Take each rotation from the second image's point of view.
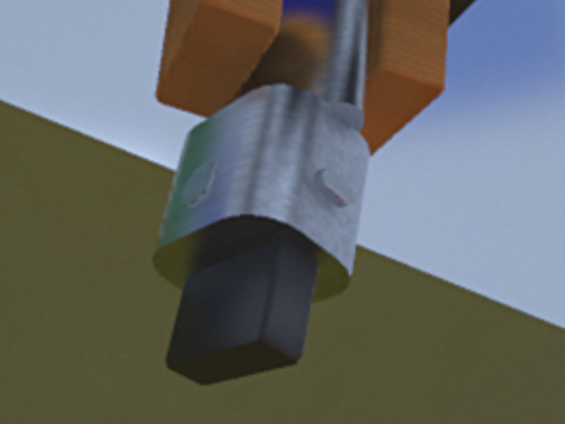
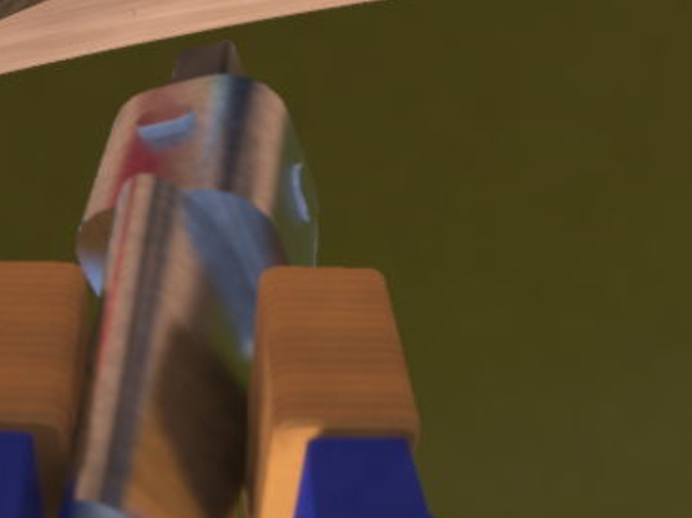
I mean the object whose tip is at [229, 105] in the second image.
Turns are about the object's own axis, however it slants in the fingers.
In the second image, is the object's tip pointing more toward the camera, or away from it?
Away
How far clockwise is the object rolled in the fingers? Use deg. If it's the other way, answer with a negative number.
-22
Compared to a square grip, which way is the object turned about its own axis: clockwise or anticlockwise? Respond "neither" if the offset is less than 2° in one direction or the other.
Anticlockwise
